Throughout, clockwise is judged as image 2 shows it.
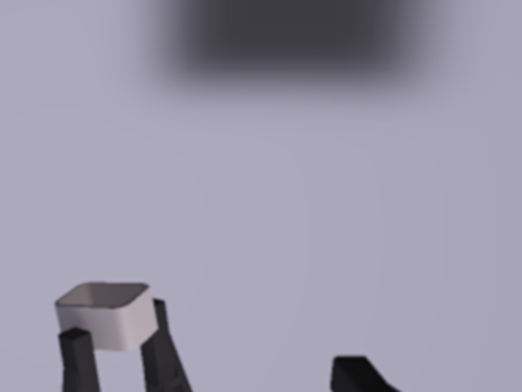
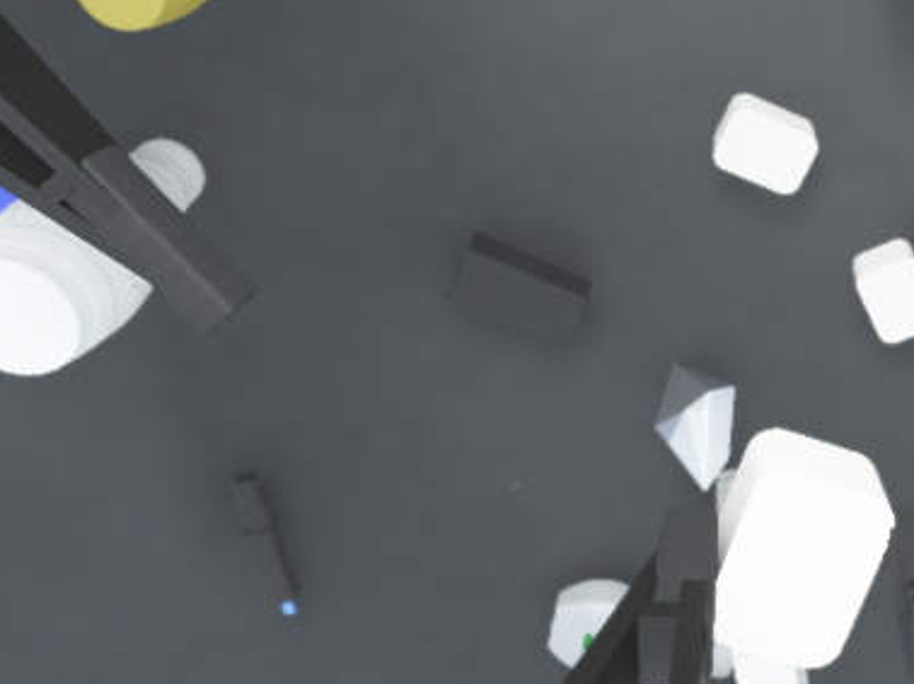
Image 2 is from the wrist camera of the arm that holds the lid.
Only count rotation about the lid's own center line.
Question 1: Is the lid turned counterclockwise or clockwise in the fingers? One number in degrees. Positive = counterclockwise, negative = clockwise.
-20
